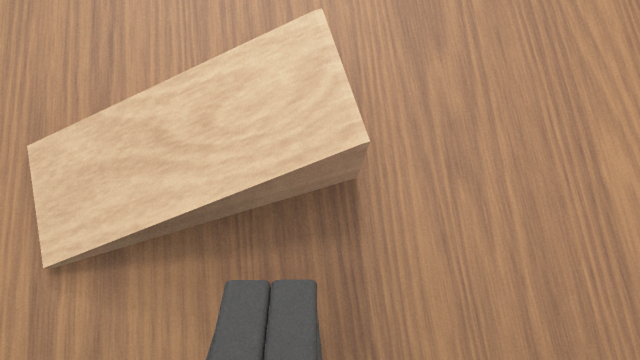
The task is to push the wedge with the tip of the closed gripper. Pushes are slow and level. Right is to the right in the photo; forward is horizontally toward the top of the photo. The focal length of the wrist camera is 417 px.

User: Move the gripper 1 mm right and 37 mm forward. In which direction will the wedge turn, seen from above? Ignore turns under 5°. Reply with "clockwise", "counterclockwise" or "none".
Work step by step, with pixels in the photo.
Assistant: The push goes from [273, 307] to [283, 154].
In the photo, it goes mostly up.
The center of mass is at [227, 139]. Projected to the push's height, it's at [224, 134].
The push's line passes right of the center of mass.
Pushing up, right of the center of mass, turns it counterclockwise.
Answer: counterclockwise

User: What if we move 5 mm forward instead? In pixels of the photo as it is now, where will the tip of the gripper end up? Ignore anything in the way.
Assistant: [274, 286]

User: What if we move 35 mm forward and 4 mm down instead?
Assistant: [279, 168]
